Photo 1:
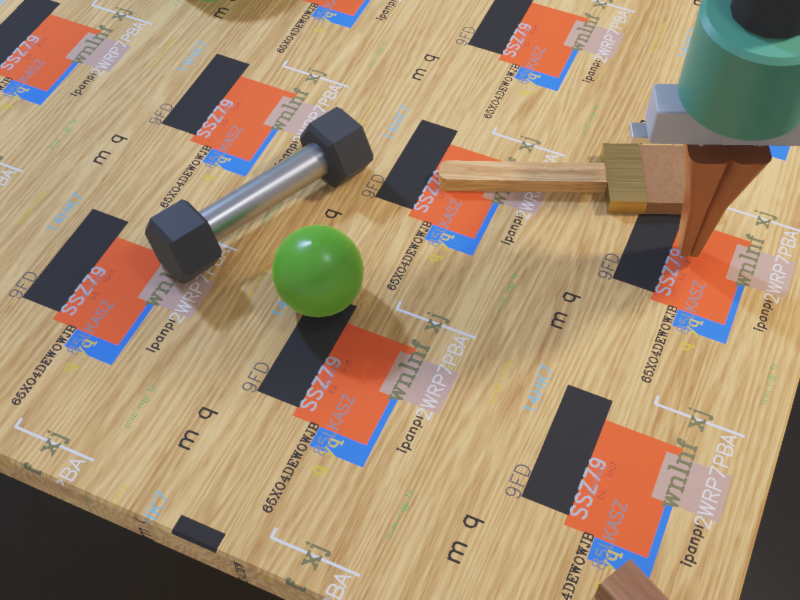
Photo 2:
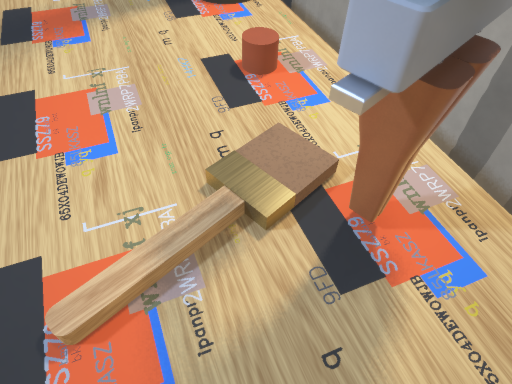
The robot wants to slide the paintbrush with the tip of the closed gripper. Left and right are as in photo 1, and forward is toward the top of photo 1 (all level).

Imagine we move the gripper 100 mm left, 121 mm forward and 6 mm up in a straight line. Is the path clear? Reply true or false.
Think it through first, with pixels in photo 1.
Path of the gripper's tip: [688, 248] to [528, 114]
Height above the table: 7 mm to 12 mm
After 36 mm, a finger hits the paintbrush at [642, 201].
Answer: false
